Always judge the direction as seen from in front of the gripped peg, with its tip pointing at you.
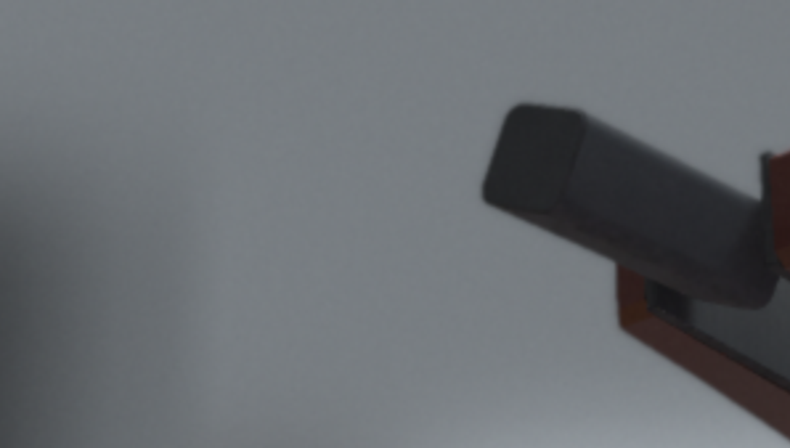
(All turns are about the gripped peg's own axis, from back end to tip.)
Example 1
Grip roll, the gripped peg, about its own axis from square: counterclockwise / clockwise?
clockwise

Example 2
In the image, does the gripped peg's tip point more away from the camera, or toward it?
toward
